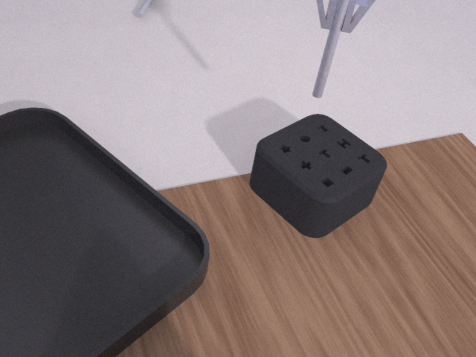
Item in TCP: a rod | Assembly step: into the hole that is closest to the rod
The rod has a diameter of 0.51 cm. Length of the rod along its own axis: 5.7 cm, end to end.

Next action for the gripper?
It's lined up and straight, so push it straight in.
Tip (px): [317, 95]
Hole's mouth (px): [305, 138]
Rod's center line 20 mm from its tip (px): [326, 61]
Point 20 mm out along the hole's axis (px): [313, 109]
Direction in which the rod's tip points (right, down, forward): [-0.13, 0.71, 0.69]
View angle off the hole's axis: 52 degrees
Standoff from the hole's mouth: 29.0 mm
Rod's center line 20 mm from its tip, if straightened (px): [326, 61]
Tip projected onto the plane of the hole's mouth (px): [305, 138]
